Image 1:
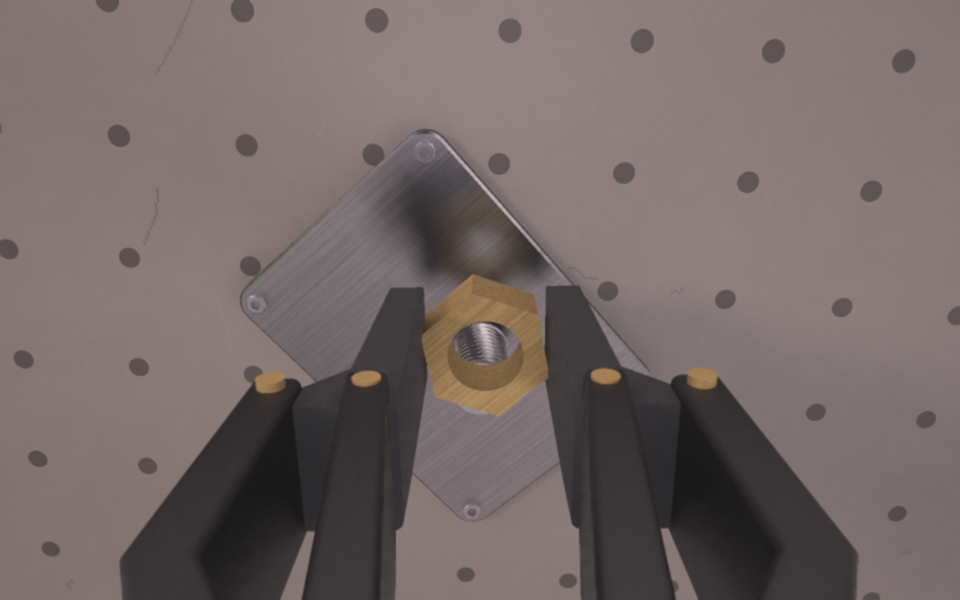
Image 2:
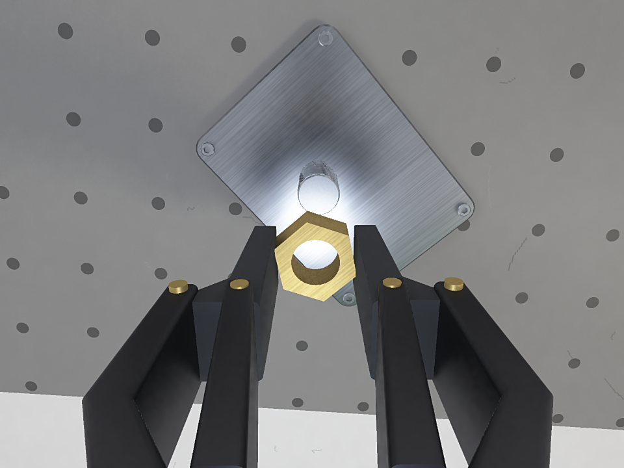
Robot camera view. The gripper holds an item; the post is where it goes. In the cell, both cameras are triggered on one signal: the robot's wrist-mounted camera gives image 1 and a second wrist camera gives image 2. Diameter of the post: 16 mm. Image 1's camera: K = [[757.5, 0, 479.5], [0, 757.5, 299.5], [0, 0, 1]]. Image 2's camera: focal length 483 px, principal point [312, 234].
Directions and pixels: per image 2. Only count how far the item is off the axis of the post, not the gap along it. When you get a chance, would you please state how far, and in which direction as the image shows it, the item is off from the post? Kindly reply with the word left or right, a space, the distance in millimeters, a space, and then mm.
left 1.6 mm
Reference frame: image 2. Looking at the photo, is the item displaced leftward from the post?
Yes
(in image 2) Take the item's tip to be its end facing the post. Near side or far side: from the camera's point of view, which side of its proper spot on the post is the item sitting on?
Far side
